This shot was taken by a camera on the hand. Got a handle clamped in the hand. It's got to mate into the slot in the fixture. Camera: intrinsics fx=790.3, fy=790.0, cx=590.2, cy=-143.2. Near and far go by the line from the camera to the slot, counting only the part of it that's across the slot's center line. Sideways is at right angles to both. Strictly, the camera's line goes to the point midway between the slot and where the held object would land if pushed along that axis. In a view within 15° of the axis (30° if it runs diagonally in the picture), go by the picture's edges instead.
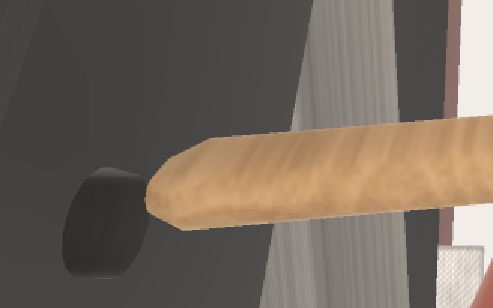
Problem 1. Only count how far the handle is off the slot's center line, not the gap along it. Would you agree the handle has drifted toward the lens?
Yes
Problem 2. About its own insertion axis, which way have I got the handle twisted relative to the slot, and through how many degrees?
Counterclockwise, through 37.6 degrees.
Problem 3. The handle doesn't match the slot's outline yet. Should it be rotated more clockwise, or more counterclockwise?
It should be rotated more clockwise.
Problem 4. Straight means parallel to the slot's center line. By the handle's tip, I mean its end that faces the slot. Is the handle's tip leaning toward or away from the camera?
It's leaning toward the camera.
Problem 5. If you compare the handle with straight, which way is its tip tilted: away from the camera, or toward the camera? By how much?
Toward the camera, 1.9 degrees
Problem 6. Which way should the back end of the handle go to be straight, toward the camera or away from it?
Toward the camera, by 1.9°.
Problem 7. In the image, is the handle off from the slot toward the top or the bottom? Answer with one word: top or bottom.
top
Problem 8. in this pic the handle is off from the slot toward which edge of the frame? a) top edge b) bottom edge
a
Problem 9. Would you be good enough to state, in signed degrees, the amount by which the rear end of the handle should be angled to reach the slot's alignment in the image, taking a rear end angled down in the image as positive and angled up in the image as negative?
+4.7°
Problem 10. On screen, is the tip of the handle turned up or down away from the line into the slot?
down
